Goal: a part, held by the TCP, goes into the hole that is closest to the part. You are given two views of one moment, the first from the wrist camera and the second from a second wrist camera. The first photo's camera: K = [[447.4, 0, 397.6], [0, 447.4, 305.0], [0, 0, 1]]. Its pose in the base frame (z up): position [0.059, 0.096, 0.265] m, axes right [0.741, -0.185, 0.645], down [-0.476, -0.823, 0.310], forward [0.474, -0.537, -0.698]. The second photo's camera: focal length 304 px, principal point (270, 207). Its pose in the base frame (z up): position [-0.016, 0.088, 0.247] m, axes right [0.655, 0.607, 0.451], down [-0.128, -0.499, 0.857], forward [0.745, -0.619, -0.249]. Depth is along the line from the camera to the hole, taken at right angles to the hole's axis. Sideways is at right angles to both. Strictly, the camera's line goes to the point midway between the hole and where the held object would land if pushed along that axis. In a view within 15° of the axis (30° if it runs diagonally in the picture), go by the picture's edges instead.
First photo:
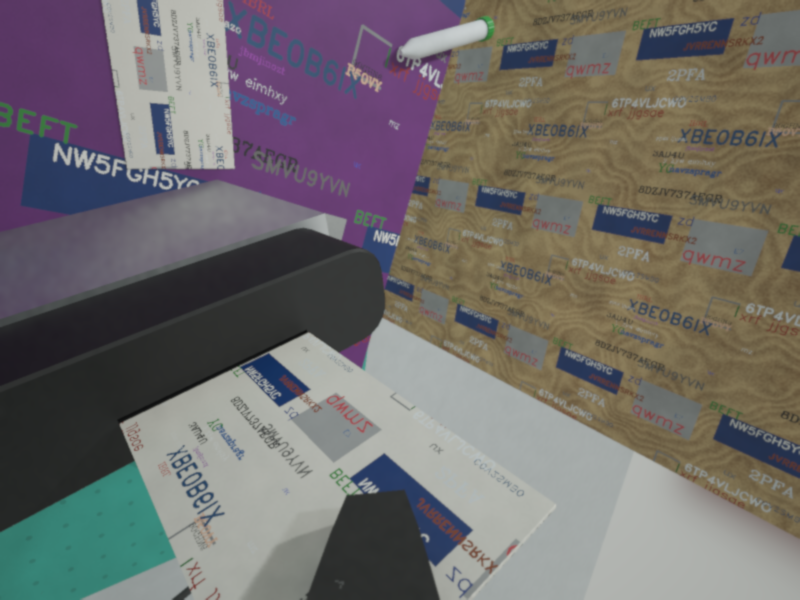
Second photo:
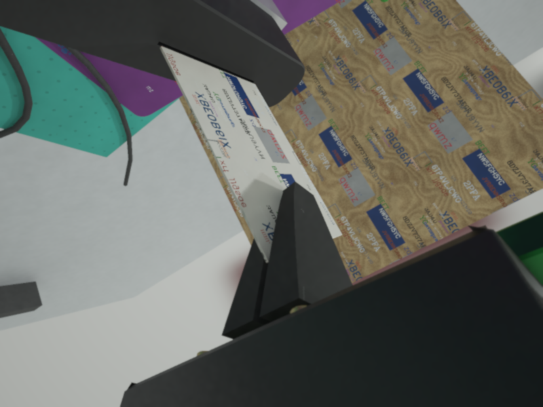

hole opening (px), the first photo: (223, 371)
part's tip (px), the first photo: (225, 373)
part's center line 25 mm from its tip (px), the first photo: (264, 417)
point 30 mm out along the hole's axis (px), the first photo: (271, 424)
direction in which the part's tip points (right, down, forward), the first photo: [-0.65, -0.31, 0.70]
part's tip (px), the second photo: (215, 68)
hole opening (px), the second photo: (213, 65)
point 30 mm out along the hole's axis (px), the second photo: (243, 120)
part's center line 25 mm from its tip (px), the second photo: (239, 114)
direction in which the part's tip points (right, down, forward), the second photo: [-0.45, -0.86, 0.25]
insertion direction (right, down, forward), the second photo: [-0.45, -0.86, 0.25]
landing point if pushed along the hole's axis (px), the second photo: (213, 65)
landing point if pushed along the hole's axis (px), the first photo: (223, 371)

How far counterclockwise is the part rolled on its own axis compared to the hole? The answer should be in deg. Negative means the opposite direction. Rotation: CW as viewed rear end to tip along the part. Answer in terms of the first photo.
0

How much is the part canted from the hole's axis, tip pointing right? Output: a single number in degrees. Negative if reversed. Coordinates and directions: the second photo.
0
